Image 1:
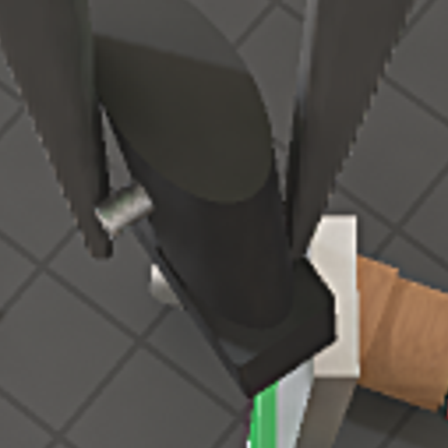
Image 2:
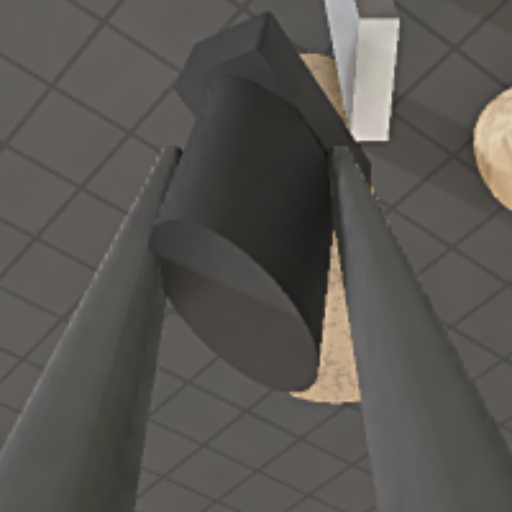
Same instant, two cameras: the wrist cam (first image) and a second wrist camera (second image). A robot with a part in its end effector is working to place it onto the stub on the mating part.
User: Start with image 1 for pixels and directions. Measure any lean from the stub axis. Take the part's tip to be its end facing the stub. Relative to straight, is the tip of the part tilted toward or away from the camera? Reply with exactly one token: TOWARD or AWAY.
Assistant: AWAY
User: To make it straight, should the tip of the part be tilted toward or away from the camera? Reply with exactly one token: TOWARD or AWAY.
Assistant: TOWARD
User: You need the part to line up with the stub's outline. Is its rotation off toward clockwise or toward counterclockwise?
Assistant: It's off toward counterclockwise.
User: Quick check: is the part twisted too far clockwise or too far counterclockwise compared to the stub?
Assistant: counterclockwise
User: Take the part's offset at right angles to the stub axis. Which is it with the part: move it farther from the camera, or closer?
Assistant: Move it farther from the camera, 3 mm.
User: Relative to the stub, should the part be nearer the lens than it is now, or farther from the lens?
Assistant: Farther
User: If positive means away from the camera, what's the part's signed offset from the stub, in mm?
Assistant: -3 mm
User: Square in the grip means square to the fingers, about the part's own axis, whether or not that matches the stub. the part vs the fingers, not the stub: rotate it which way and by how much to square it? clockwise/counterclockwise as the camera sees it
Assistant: clockwise, 32°
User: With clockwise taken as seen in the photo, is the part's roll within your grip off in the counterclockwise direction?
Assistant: Yes
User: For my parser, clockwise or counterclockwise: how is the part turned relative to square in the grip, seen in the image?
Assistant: counterclockwise
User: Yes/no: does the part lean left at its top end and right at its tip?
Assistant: yes
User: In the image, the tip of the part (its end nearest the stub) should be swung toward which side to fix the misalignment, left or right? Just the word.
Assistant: left
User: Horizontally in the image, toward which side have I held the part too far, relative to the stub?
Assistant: The left.
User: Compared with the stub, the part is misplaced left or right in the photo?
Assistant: Left
